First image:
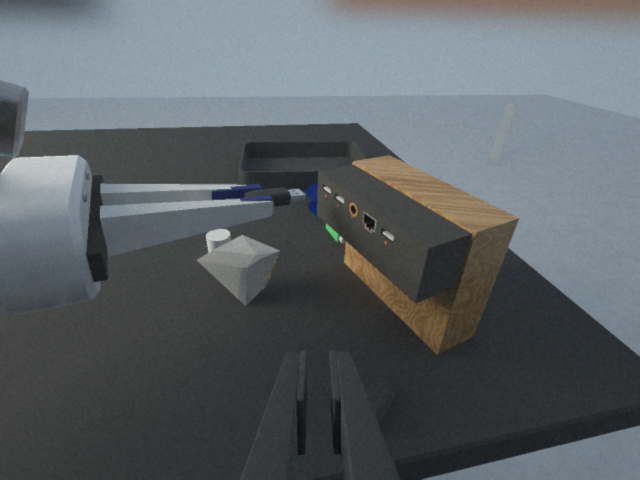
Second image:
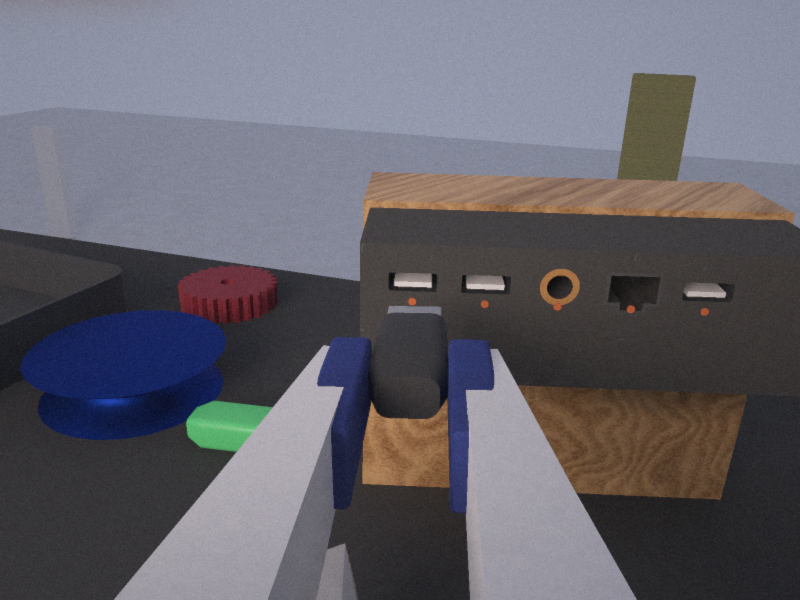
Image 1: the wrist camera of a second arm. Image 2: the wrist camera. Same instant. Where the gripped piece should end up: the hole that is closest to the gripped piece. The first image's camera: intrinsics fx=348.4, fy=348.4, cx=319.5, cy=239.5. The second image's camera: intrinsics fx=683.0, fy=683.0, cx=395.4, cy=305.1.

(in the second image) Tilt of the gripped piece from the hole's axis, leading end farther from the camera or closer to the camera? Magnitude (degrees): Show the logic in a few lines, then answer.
Leading end at [415, 315]
30 mm back along its center line: [409, 369]
If it were straight, that would be at [412, 380]
The difference has a component of 11.1 px closer to the camera
At about 4.67 px/mm, that's 11.1 / 4.67 = 2.4 mm
Its back end leans asin(2.4 / 30) = 5° that way, so its leading end points farther from the camera
So: 5° farther
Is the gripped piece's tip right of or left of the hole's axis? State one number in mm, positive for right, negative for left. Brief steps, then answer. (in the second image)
Leading end at [415, 315], hole at [412, 282]
Gap along the axis ≈ 21.5 mm
Pushed straight in, it lands at [416, 281]
Its miss has a component of 3.6 px right
Scale that way ≈ 3.88 px/mm
Offset = 3.6 / 3.88 = 0.9 mm
So: 0.9
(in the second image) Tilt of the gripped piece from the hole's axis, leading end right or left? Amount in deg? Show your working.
Leading end at [415, 315]
30 mm back along its center line: [409, 369]
If it were straight, that would be at [412, 380]
The difference has a component of 3.5 px left
At about 5.33 px/mm, that's 3.5 / 5.33 = 0.7 mm
Its back end leans asin(0.7 / 30) = 1° that way, so its leading end points right
So: 1° right
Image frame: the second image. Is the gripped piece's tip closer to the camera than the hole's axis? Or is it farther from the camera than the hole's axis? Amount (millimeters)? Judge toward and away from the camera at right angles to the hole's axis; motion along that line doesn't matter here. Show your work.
The second image: leading end at [415, 315], hole at [412, 282]
The first image: leading end at [301, 194], hole at [326, 189]
Let g be the gap along the axis, d the offset away from the second image's camera, and s the offset to the right in the second image
s ≈ 0.9 mm
In the second image it looks 7.5 mm out along the axis: 0.37 g + 0.93 d - 0.01 s = 7.5
In the first image it looks 18.5 mm out along the axis: 0.88 g + 0.22 d - 0.41 s = 18.5
Solving: g = 21.6 mm, d = -0.5 mm
So: 0.5 mm closer
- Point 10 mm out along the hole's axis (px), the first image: [314, 191]
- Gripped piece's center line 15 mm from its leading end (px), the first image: [283, 196]
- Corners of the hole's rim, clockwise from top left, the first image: [322, 183], [330, 189], [330, 195], [322, 189]
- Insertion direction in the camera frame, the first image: [0.87, -0.24, 0.42]
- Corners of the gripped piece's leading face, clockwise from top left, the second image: [388, 305], [441, 306], [441, 325], [389, 324]
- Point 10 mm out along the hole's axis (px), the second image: [412, 297]
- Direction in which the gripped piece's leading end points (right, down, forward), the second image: [0.06, -0.32, 0.94]
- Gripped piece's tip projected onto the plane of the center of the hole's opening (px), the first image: [326, 189]
